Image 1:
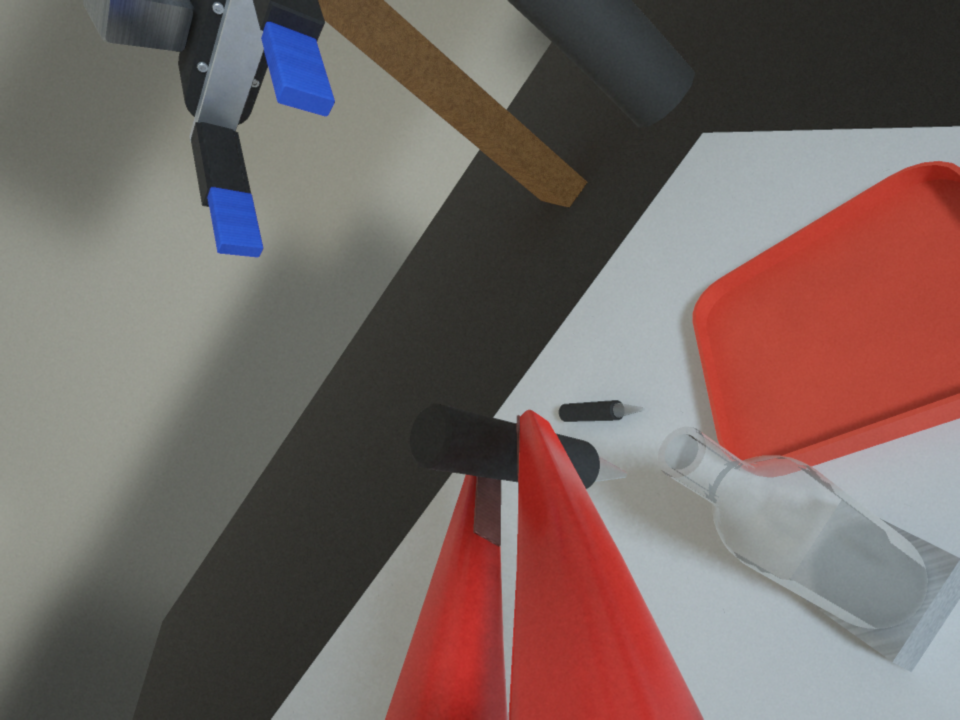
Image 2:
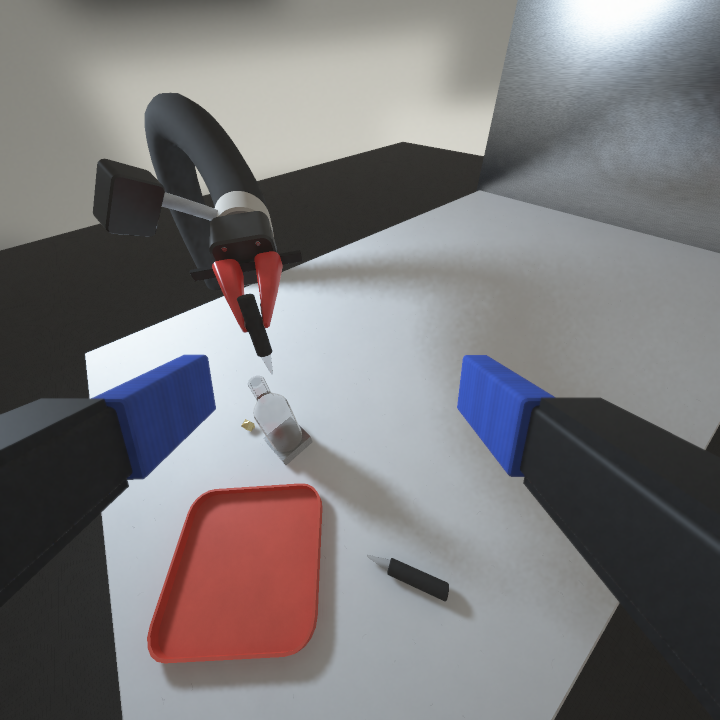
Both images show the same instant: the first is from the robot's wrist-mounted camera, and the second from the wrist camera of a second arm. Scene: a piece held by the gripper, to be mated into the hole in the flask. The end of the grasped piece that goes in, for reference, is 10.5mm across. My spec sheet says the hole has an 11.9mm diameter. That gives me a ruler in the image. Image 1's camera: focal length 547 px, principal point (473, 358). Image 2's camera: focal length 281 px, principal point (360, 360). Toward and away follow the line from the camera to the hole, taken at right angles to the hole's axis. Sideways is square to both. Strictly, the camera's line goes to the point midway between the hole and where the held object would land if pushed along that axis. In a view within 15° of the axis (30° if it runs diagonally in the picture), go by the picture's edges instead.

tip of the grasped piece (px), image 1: (624, 474)
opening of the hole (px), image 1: (681, 451)
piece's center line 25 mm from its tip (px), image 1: (576, 464)
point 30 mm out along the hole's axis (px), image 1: (616, 408)
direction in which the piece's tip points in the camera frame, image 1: [0.73, 0.25, 0.64]
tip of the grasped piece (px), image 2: (272, 373)
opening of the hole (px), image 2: (256, 381)
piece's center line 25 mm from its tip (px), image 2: (264, 352)
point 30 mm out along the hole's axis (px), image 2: (245, 362)
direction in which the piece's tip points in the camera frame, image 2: [0.14, 0.86, 0.49]
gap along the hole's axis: 5.8 mm
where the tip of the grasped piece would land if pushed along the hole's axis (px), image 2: (273, 377)
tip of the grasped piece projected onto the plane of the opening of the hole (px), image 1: (636, 481)
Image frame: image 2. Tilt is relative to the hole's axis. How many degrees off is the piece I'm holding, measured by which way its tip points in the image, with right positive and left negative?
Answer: -5.8°
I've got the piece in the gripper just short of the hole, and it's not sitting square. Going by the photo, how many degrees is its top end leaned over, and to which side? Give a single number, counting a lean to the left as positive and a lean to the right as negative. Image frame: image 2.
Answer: -5.8°
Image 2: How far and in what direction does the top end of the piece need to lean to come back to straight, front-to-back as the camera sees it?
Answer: 17.6° toward the camera
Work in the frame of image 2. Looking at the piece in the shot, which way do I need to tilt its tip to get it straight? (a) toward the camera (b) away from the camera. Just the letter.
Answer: b
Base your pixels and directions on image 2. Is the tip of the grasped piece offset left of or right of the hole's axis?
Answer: right
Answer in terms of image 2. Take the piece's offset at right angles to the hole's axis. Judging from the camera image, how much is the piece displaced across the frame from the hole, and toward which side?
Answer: 17.2 mm toward the right
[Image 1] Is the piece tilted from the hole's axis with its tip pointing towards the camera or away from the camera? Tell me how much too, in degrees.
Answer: 15.8° away
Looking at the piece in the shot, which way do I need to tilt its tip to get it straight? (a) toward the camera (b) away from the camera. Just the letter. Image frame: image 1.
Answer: a
